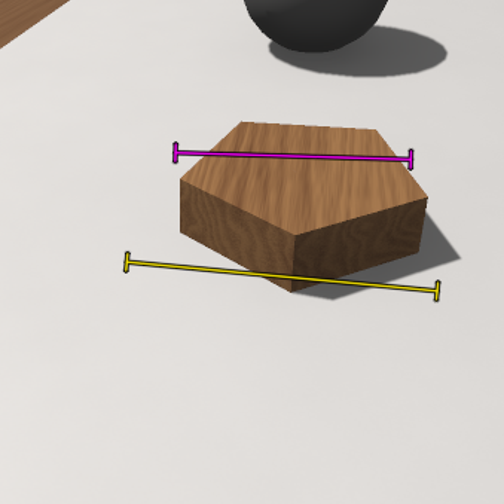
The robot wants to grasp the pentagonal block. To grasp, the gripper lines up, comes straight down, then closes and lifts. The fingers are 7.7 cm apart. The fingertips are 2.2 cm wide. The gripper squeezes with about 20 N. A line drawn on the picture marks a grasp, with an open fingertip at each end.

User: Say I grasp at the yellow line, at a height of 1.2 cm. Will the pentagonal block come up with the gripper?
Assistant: No
